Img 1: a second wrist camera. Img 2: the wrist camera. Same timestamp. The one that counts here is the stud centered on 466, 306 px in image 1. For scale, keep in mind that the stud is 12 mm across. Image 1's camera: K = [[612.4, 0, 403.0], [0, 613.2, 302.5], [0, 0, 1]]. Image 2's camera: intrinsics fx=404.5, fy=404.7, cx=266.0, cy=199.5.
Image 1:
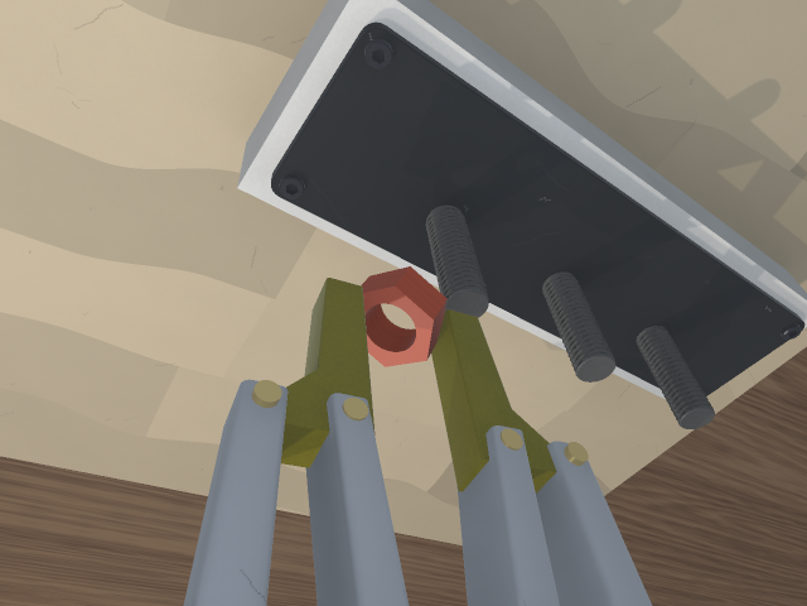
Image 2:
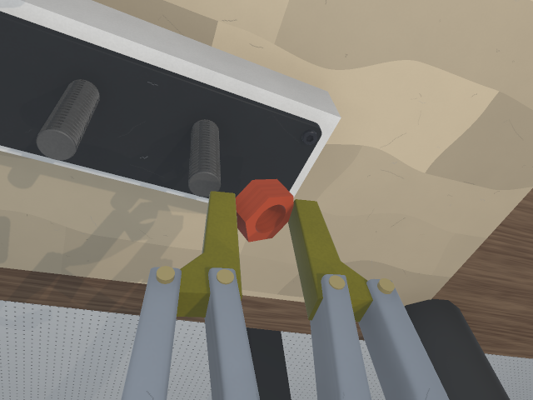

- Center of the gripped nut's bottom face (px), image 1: (405, 306)
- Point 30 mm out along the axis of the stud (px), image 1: (490, 399)
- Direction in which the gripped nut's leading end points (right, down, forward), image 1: [0.34, -0.48, 0.81]
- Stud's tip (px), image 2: (204, 185)
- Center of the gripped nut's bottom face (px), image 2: (254, 201)
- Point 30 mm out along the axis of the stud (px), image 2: (203, 246)
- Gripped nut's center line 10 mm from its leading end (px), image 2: (270, 218)
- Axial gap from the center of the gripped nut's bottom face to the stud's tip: 6.2 mm
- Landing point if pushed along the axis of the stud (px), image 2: (253, 190)
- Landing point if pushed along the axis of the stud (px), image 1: (402, 289)

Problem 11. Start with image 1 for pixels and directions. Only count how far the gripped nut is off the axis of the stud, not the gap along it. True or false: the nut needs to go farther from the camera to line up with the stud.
True

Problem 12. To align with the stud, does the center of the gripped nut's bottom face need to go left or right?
Right

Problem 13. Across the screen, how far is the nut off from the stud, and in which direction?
14.7 mm to the left

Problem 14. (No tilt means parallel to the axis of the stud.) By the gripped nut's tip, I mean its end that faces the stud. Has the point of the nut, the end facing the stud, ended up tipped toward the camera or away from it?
Away from it

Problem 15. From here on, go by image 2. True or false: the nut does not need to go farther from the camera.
True
